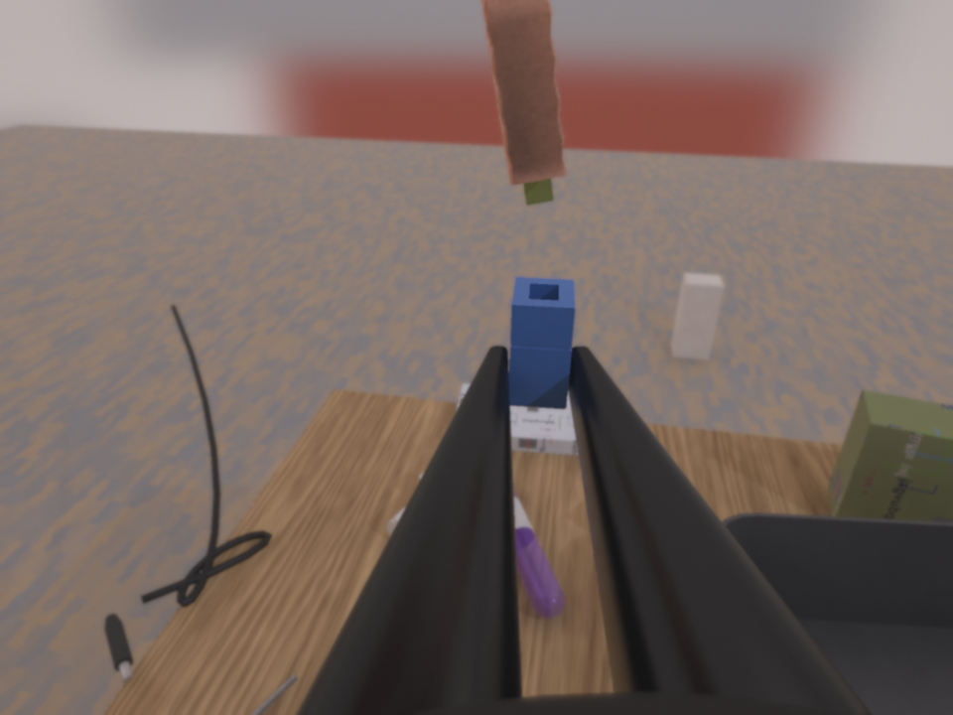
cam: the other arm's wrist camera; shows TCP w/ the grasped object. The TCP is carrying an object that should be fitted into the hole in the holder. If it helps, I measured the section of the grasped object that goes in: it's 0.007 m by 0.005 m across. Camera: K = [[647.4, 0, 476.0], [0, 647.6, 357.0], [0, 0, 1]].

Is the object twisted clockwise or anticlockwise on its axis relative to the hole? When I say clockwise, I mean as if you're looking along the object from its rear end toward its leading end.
anticlockwise
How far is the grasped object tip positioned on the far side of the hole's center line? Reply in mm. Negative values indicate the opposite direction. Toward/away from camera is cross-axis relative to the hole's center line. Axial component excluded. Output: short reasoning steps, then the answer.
Leading end at [538, 194], hole at [544, 291]
Gap along the axis ≈ 20.0 mm
Pushed straight in, it lands at [532, 292]
Its miss has a component of 1.5 px nearer to the camera
Scale that way ≈ 1.97 px/mm
Offset = 1.5 / 1.97 = 0.8 mm
=> -0.8
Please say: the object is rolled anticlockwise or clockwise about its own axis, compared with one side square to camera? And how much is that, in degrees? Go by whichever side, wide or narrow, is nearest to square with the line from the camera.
anticlockwise, 3°
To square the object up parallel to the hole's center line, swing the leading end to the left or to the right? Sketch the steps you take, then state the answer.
Leading end at [538, 194]
30 mm back along its center line: [515, 23]
If it were straight, that would be at [547, 13]
The difference has a component of 30.2 px to the left
At about 6.22 px/mm, that's 30.2 / 6.22 = 4.9 mm
Its rear end leans asin(4.9 / 30) = 9° that way, so its leading end points to the right
=> left
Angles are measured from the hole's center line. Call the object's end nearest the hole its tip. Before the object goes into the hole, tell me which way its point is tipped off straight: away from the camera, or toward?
Away
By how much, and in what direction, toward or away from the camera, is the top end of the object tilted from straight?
13° toward the camera
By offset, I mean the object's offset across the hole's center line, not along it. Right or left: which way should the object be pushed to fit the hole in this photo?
It should be pushed to the right.
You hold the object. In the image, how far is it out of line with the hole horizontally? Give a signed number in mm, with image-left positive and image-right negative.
+2.3 mm
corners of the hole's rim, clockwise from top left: [529, 283], [558, 284], [558, 300], [528, 299]
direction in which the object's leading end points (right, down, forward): [0.18, 0.73, 0.66]
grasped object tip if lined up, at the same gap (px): [550, 194]
